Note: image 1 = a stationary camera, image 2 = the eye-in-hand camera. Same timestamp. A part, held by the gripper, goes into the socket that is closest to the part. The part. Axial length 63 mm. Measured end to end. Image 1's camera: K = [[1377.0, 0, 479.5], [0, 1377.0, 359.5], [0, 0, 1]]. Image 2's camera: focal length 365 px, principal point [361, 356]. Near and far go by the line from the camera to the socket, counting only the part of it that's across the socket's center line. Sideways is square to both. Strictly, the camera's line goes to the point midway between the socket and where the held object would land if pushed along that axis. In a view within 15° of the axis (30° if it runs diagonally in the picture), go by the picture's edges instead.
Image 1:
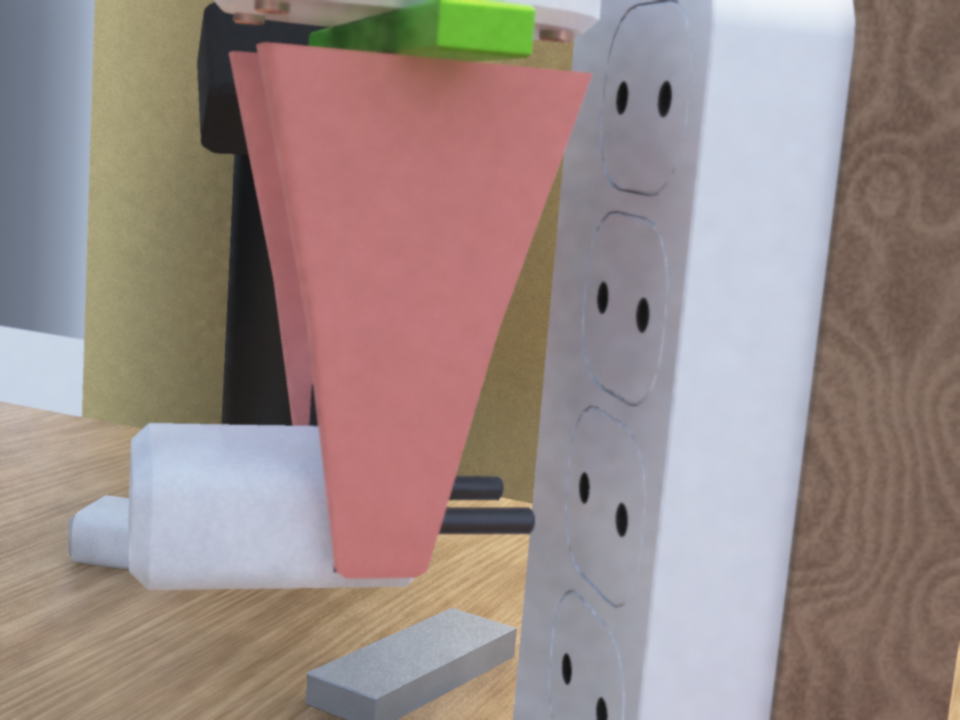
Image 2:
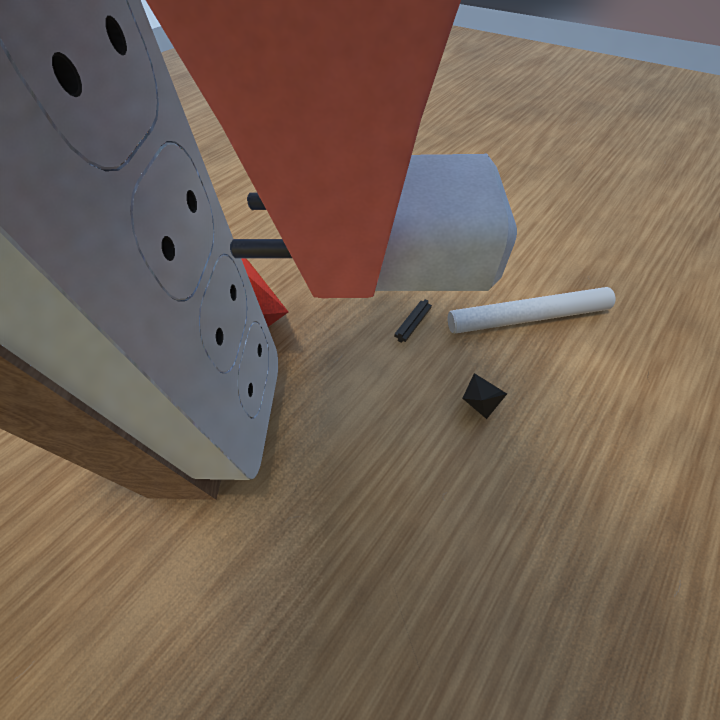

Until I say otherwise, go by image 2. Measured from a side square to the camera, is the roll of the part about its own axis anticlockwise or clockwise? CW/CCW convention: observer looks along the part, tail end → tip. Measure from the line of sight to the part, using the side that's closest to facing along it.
Anticlockwise

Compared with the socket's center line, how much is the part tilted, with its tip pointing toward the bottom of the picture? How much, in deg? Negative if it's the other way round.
0

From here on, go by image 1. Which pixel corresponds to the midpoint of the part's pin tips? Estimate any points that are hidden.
[515, 503]

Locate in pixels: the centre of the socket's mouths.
[602, 503]

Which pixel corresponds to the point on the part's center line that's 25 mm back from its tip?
[369, 503]

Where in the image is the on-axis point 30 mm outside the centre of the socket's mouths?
[431, 502]

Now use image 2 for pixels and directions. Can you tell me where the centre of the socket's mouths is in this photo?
[180, 223]

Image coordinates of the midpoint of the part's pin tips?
[241, 223]

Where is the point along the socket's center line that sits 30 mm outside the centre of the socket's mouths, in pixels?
[299, 222]

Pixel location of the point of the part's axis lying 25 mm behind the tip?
[341, 222]

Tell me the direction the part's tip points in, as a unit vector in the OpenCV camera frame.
[-1.00, -0.01, 0.04]

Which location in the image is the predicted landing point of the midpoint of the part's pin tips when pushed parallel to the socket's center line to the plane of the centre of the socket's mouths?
[181, 224]

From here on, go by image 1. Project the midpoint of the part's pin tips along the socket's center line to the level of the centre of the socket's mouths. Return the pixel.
[602, 504]
